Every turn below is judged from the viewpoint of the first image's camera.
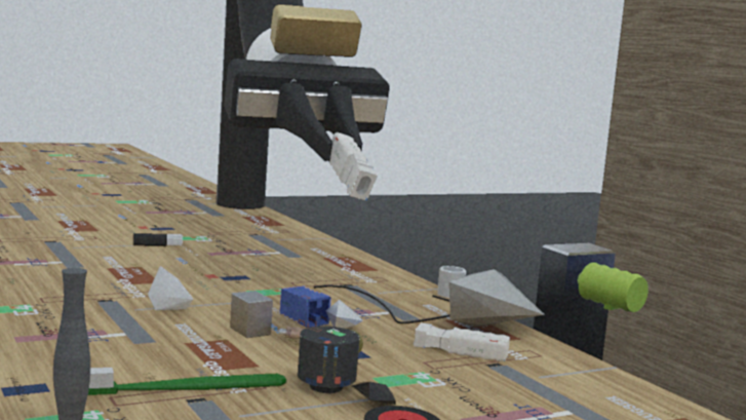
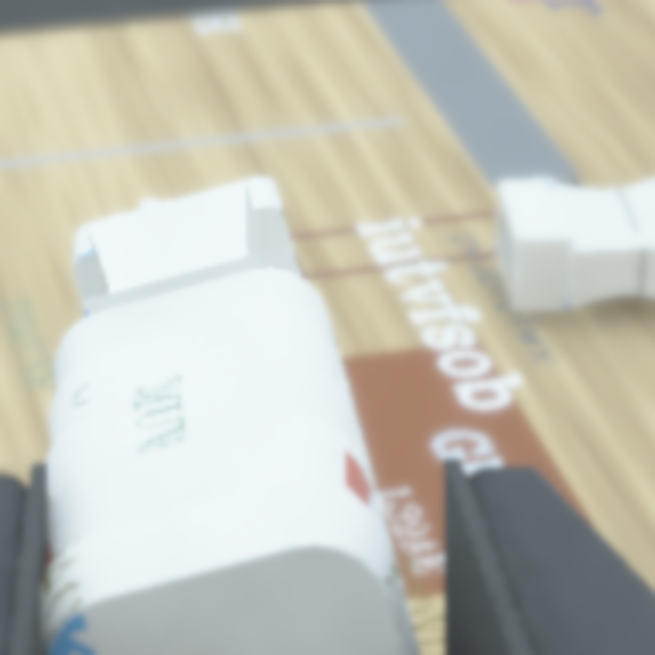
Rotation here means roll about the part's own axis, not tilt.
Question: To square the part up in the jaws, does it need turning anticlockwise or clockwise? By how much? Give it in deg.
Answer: Anticlockwise, 15 degrees
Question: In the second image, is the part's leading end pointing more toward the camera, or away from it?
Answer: Away
